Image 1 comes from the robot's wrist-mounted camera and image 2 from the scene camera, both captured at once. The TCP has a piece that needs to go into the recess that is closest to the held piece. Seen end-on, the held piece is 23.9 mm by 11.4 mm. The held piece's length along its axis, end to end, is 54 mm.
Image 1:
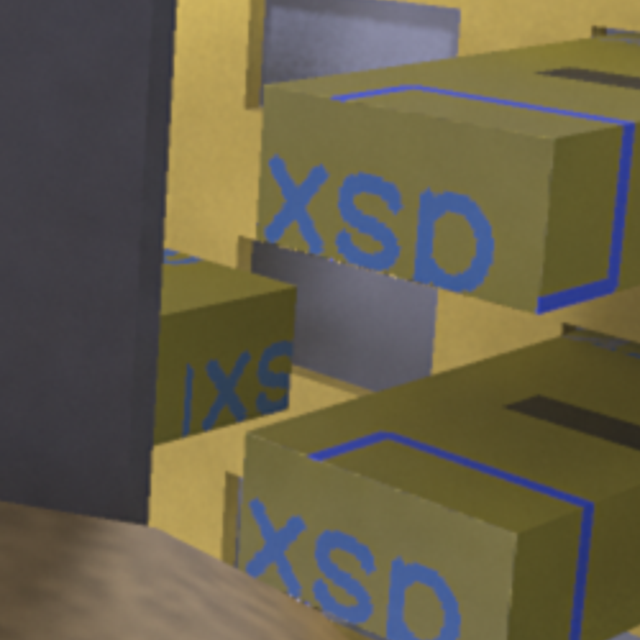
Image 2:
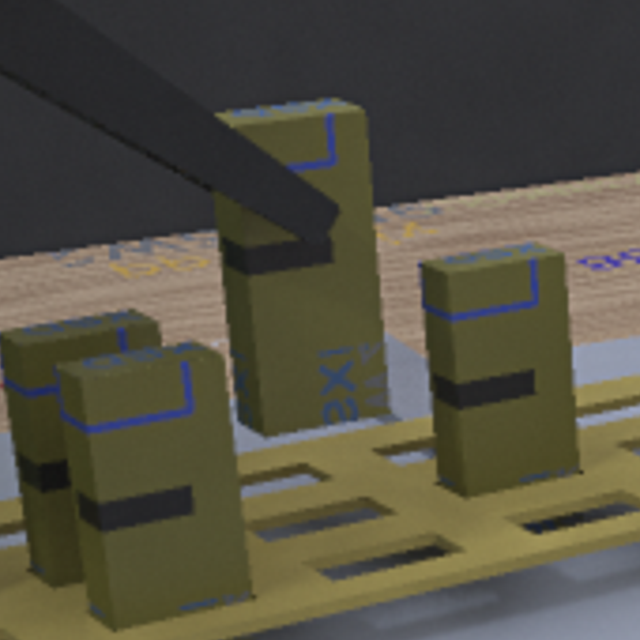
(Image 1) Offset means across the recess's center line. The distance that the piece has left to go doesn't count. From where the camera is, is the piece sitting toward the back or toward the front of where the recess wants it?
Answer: front

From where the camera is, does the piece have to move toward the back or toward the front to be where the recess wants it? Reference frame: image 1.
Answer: back

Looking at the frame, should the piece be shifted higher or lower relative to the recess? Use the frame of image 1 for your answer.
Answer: Lower

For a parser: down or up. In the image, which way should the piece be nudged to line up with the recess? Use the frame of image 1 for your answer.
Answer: down

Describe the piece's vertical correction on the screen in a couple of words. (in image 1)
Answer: Move it down
